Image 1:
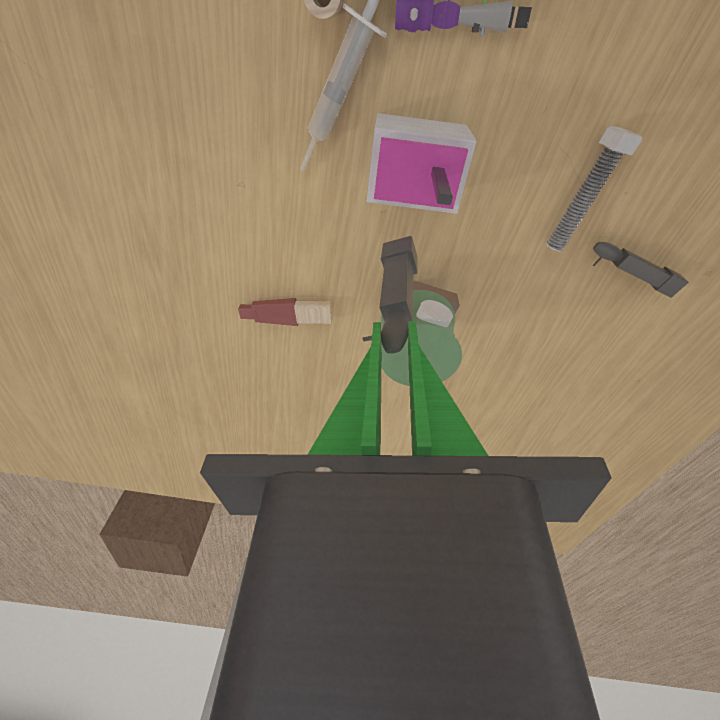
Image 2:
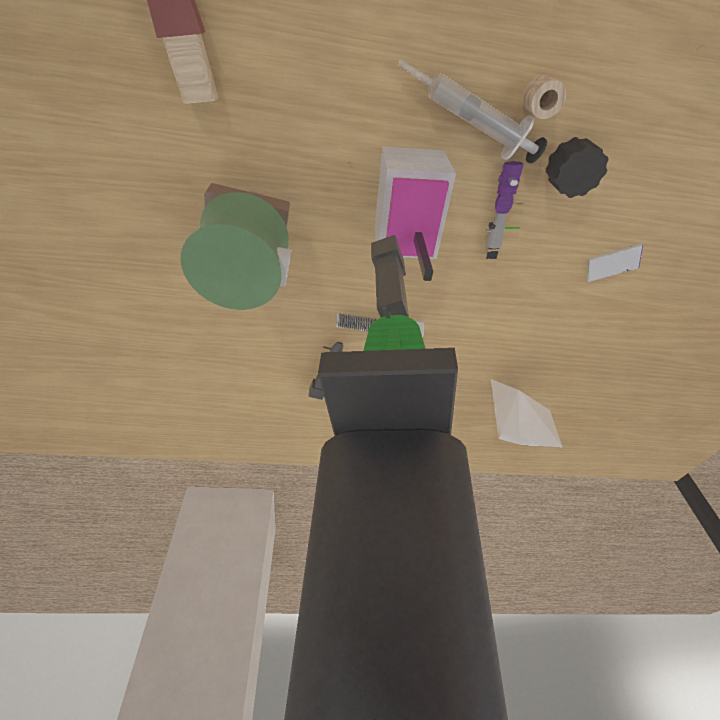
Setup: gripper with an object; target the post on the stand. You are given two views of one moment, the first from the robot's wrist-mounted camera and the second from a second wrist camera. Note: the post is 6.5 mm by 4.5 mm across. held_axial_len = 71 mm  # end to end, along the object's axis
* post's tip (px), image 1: (444, 199)
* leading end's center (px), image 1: (400, 250)
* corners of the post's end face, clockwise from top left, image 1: (438, 193), (453, 195), (450, 205), (436, 203)
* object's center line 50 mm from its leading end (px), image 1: (396, 313)
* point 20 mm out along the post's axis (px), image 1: (449, 217)
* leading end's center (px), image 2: (387, 251)
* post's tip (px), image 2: (428, 275)
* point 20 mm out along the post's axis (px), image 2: (434, 298)
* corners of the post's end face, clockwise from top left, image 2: (425, 269), (433, 270), (431, 281), (422, 280)
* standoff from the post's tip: 6.4 mm
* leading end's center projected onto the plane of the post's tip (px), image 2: (386, 244)
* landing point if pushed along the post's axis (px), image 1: (400, 244)
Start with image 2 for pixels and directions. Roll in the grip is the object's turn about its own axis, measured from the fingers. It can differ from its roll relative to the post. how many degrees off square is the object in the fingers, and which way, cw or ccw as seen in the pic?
15° ccw
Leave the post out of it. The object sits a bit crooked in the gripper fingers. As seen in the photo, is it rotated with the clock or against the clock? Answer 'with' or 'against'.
against
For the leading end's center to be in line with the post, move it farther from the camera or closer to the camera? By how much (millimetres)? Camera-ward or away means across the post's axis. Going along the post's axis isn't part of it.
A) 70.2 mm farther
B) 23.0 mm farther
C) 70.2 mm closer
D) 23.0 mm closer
B
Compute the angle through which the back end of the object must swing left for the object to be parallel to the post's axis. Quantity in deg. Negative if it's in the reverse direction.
-1
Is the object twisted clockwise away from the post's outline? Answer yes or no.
No
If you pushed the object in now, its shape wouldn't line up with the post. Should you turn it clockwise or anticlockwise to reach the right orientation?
Turn it clockwise.
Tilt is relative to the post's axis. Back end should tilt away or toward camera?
away
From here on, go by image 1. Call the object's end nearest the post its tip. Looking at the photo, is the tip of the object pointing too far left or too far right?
It's pointing too far right.
